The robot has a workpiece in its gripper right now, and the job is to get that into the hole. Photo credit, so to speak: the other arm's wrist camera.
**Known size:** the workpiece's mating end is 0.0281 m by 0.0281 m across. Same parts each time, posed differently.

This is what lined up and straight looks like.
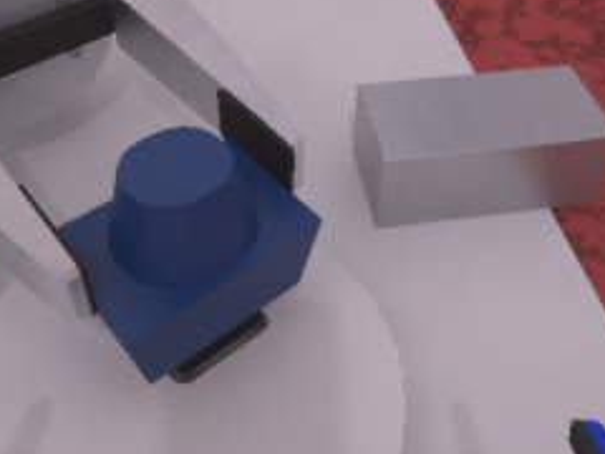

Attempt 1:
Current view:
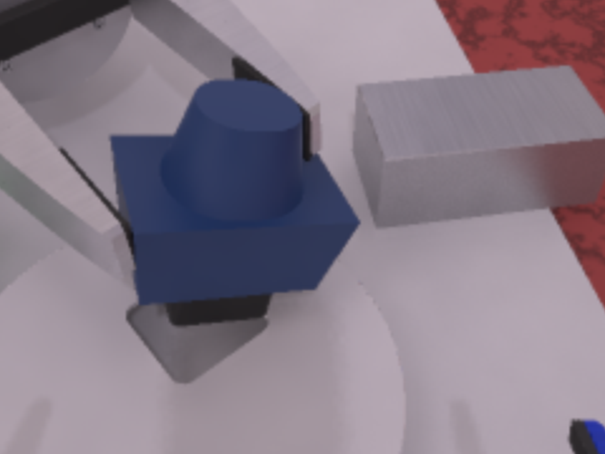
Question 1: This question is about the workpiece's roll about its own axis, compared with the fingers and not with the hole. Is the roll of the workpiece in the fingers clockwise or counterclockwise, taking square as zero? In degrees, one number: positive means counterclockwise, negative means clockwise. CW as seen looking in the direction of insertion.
-21
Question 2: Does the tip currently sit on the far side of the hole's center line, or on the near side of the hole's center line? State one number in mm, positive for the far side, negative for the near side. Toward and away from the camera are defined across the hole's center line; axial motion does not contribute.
4
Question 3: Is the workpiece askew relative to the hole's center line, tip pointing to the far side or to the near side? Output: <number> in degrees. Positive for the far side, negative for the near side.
-9
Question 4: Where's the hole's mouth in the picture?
(196, 317)
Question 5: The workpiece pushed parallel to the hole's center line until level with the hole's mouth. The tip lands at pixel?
(210, 304)

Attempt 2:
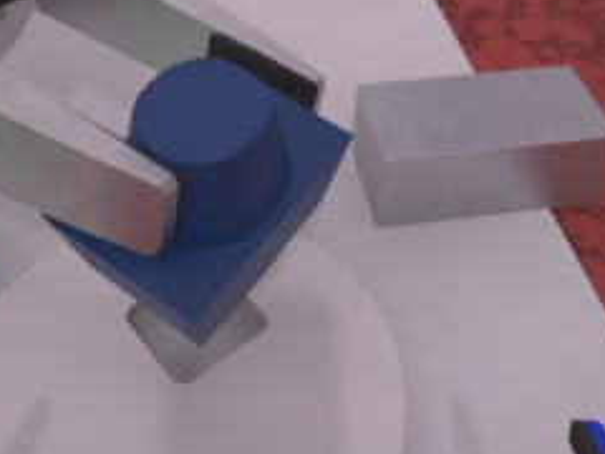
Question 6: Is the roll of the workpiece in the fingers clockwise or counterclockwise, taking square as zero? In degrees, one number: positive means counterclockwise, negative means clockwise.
0
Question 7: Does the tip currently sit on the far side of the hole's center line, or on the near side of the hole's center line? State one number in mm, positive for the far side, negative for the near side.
-3
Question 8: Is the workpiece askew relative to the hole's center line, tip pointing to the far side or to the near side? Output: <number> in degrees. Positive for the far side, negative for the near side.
11
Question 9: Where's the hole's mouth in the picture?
(196, 317)
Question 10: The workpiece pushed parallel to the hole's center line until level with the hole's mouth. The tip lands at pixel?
(219, 323)

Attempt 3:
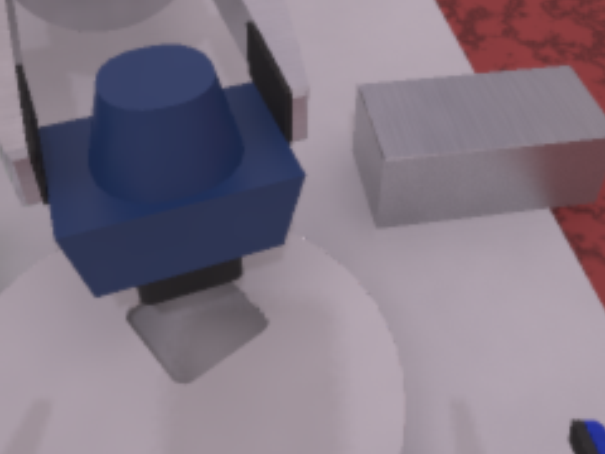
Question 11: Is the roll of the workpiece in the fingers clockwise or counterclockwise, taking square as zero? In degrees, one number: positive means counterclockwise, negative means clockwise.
0
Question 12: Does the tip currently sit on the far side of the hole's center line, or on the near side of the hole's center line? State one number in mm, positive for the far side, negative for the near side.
7
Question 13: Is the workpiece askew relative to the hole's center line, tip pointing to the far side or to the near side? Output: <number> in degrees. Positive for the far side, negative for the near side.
-3
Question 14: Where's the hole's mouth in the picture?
(196, 317)
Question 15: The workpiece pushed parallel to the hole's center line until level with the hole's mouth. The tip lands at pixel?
(188, 299)

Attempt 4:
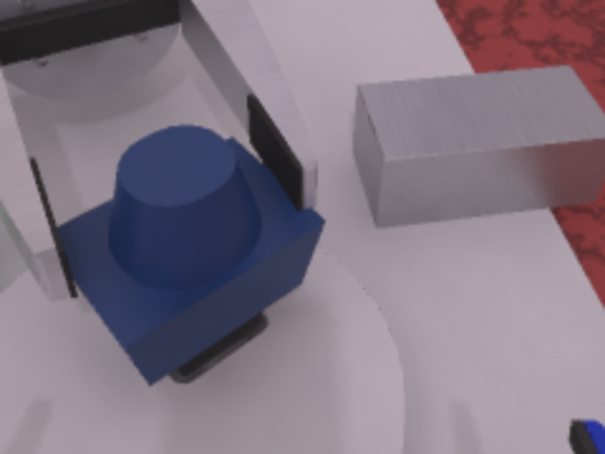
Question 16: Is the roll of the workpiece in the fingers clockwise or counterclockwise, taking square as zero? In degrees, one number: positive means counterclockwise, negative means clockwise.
13
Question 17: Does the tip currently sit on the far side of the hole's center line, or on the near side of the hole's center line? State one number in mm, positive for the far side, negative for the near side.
-2
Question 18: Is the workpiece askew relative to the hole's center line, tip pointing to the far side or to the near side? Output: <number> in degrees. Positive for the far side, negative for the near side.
0
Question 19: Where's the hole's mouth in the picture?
(196, 317)
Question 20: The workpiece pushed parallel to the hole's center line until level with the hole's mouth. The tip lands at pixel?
(198, 322)
